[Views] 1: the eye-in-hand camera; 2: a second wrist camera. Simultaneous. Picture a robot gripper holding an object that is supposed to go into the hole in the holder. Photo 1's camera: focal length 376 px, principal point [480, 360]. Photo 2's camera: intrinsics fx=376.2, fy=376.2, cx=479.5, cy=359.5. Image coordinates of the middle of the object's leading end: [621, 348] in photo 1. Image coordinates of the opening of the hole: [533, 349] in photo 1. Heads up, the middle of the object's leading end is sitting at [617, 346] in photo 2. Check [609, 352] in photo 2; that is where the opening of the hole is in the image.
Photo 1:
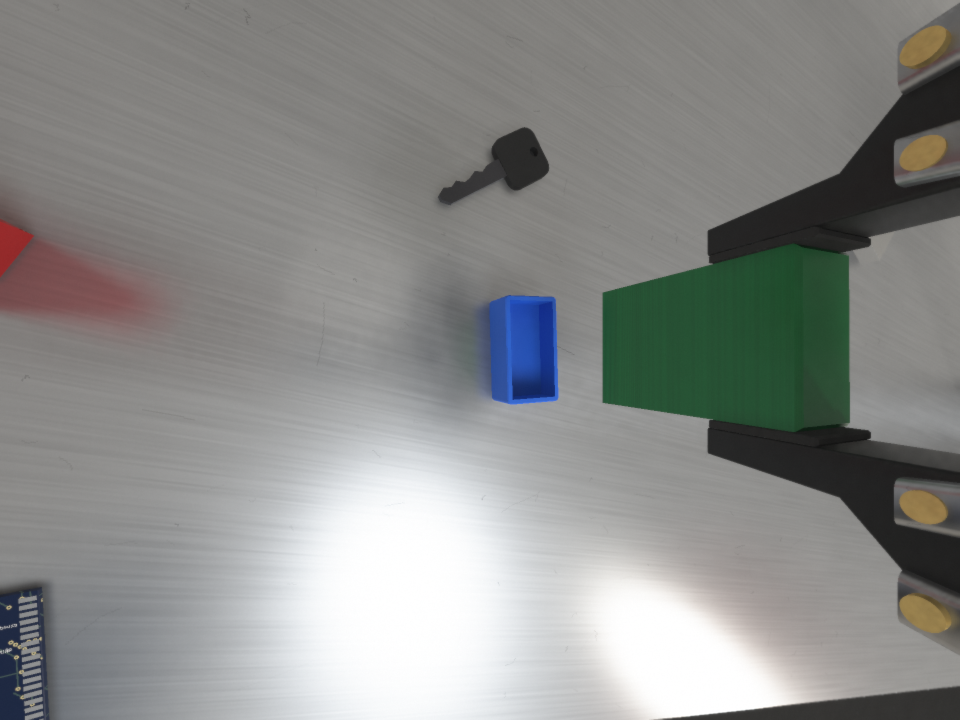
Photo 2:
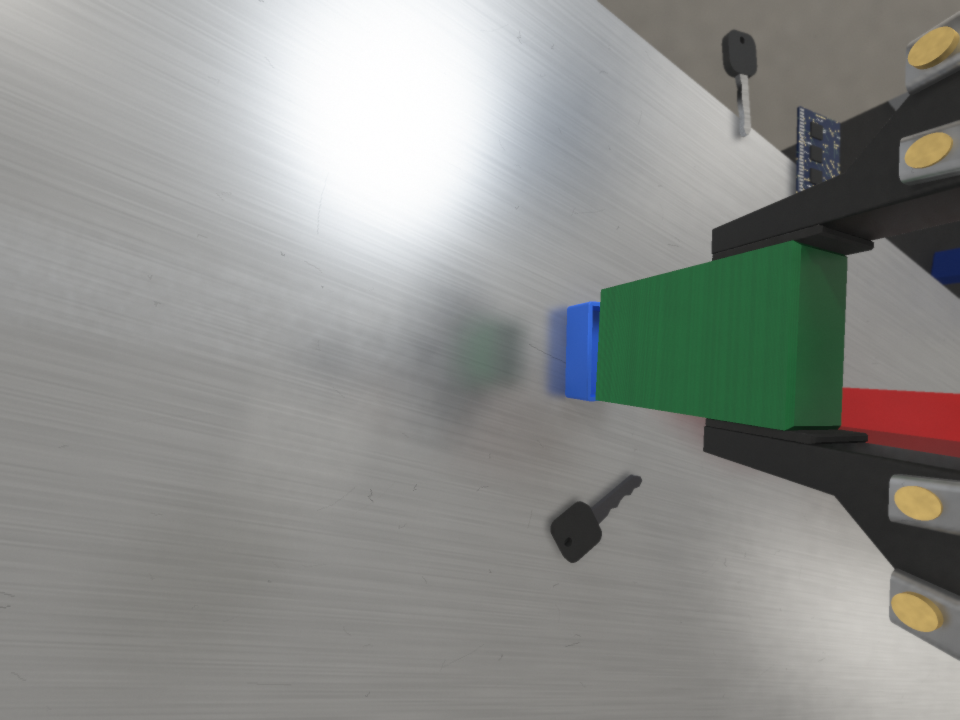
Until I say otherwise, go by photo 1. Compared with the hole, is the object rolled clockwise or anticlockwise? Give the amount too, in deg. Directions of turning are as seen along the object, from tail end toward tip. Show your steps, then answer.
Across its tip, its midline runs from [621, 297] to [621, 398]
Matched to the hole, that would run from [619, 297] to [622, 398]
So it's rolled about 2° clockwise
So: clockwise, 2 degrees

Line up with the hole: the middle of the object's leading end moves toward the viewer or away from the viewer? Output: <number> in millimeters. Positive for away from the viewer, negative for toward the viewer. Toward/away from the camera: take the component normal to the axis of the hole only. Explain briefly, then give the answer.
Photo 1: tip at [621, 348], hole at [533, 349]
Photo 2: tip at [617, 346], hole at [609, 352]
Let g be the gap along the axis, d the offset away from photo 1's camera, and s the offset downward in photo 1
s ≈ 1.0 mm
In photo 1 it looks 29.4 mm out along the axis: 0.49 g + 0.87 d - 0.01 s = 29.4
In photo 2 it looks 2.3 mm out along the axis: 0.65 g - 0.76 d + 0.03 s = 2.3
Solving: g = 25.9 mm, d = 19.2 mm
So: -19.2
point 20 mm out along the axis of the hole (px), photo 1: [562, 347]
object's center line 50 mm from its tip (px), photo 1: [788, 340]
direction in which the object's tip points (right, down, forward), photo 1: [-0.36, 0.00, 0.93]
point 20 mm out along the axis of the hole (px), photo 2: [647, 350]
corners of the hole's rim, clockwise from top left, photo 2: [592, 305], [628, 309], [626, 396], [590, 396]
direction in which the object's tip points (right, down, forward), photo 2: [-0.36, 0.00, 0.93]
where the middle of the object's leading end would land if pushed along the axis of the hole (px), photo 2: [571, 348]
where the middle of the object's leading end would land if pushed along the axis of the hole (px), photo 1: [575, 350]
